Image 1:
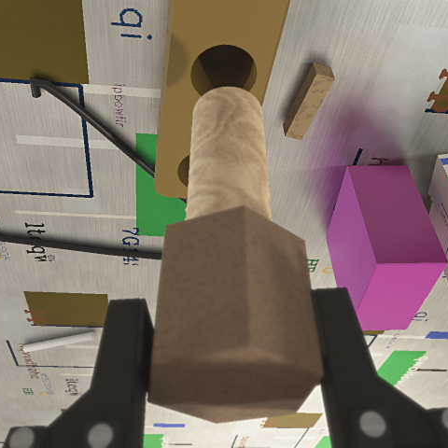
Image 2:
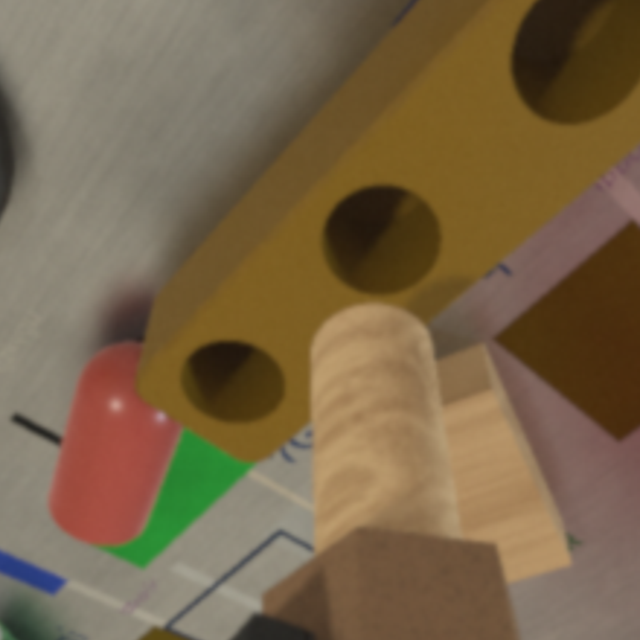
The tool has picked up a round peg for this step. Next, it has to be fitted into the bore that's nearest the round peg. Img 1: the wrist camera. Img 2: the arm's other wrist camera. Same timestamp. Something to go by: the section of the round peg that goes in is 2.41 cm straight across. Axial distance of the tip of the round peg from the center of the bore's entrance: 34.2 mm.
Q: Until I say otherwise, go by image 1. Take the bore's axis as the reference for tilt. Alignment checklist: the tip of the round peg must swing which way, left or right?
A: left

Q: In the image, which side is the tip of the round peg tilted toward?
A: Right

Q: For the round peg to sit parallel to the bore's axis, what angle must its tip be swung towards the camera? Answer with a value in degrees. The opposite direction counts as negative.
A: 1

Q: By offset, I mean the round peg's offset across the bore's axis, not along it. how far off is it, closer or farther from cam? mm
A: closer, 5.6 mm
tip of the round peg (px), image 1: (227, 116)
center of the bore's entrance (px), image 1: (223, 75)
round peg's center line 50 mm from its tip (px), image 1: (228, 225)
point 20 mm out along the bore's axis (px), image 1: (226, 105)
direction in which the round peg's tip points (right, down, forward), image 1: [0.02, -0.75, 0.66]
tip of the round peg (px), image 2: (371, 355)
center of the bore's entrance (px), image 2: (381, 242)
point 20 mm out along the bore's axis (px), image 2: (384, 294)
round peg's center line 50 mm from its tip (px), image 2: (388, 551)
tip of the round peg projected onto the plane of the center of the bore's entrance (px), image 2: (367, 262)
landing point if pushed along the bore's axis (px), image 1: (223, 62)
